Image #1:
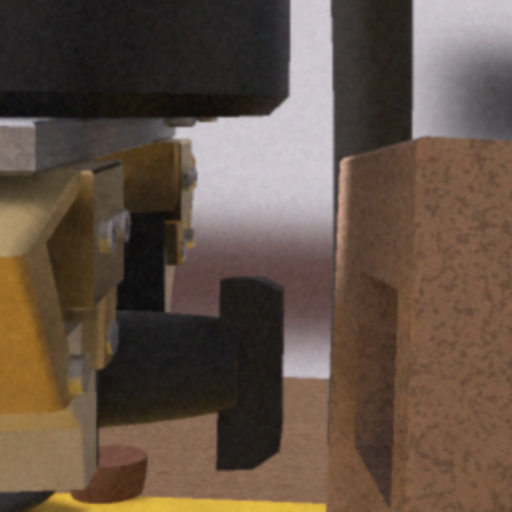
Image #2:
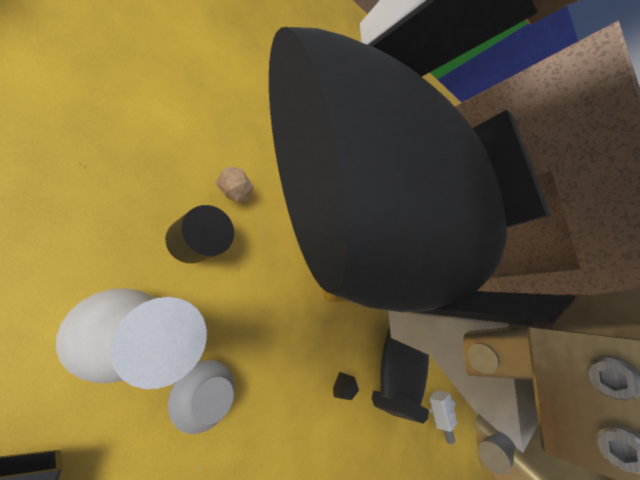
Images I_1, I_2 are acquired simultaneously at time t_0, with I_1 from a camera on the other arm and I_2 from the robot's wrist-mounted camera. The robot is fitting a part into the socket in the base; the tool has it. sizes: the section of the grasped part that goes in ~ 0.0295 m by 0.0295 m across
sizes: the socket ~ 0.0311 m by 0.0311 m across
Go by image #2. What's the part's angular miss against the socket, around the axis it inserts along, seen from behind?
4.4 degrees counterclockwise

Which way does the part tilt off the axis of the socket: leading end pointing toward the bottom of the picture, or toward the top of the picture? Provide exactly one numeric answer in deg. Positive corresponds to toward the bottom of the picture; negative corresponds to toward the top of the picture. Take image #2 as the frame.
4.8

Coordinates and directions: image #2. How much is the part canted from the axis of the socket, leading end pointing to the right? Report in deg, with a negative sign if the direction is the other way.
4.1

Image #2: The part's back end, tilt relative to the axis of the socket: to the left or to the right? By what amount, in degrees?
Left, 4.1°

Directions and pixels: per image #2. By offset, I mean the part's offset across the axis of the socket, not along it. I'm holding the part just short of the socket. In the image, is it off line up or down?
up

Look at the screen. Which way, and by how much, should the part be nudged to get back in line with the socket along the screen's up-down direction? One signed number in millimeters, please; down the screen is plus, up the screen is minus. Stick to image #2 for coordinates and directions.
+14.8 mm

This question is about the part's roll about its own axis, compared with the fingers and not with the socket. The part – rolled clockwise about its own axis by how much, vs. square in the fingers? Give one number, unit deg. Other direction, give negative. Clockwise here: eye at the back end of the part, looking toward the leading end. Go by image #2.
-10.7

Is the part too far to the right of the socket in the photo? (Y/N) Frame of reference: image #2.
N

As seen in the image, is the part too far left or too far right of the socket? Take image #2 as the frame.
Too far left
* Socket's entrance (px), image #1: (374, 376)
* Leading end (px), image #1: (282, 361)
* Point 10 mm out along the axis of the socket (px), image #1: (313, 376)
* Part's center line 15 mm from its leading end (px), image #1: (196, 363)
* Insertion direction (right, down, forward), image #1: [0.98, 0.05, 0.20]
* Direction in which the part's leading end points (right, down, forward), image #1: [1.00, 0.00, 0.10]
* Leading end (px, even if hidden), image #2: (481, 186)
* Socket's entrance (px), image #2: (508, 230)
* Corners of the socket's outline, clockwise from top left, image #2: (451, 200), (551, 170), (580, 269), (473, 279)
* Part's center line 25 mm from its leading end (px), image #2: (443, 179)
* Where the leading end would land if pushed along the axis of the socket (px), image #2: (493, 186)
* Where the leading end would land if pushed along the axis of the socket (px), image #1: (357, 361)

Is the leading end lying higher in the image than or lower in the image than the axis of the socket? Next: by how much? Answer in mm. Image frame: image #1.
Higher, 2.4 mm
